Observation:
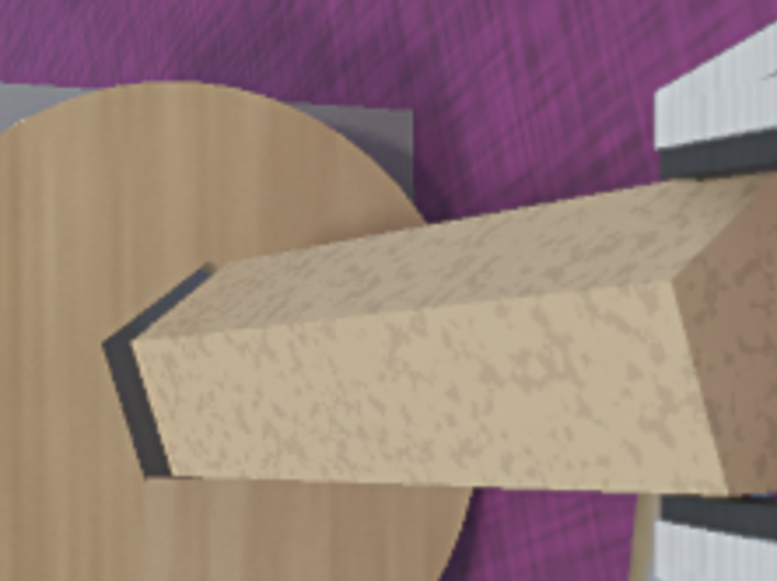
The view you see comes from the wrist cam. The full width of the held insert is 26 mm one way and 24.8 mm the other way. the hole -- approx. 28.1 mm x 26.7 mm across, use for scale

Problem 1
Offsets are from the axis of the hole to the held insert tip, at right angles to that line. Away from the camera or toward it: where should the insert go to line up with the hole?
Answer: Away from it

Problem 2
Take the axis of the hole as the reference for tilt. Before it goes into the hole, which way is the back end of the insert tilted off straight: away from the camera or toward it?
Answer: The back end is tilted 7.2° away from the camera.

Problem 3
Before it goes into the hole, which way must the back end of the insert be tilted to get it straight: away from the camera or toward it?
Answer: The back end must be tilted 7.2° toward the camera.

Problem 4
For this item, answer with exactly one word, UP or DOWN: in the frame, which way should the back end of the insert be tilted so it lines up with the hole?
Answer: DOWN
